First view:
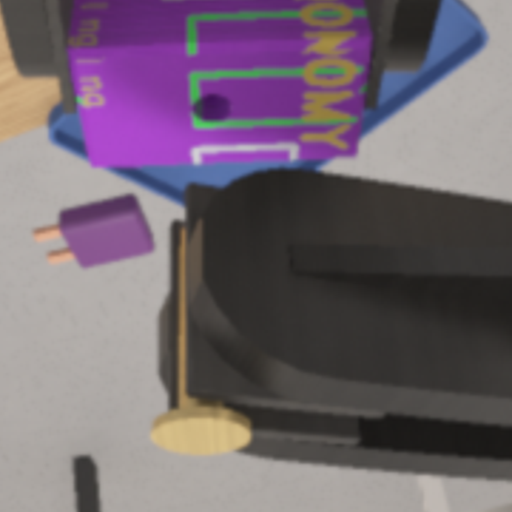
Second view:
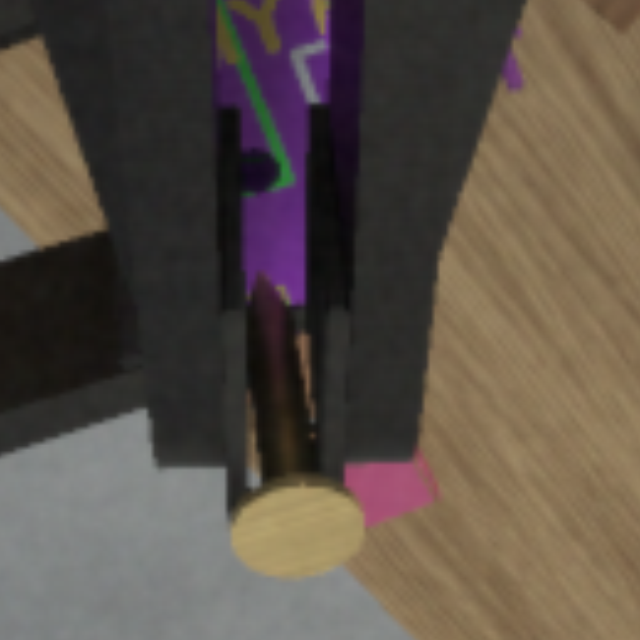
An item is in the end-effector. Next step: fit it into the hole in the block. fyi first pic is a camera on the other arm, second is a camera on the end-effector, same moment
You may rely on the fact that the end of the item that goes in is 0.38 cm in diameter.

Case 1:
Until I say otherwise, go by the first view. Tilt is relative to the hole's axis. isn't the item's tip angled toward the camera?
yes
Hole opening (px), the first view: (212, 108)
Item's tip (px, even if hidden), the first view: (201, 188)
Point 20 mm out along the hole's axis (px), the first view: (216, 256)
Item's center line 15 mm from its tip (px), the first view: (201, 318)
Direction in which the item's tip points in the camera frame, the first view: [0.01, -0.80, 0.60]
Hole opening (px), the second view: (252, 171)
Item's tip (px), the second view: (261, 273)
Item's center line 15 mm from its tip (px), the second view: (280, 407)
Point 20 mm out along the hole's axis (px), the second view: (264, 329)
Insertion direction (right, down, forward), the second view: [-0.05, -0.78, 0.62]
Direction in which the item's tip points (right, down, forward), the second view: [-0.09, -0.78, 0.62]
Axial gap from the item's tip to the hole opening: 12 mm
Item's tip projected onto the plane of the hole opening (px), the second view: (254, 185)
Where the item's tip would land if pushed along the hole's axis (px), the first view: (199, 107)
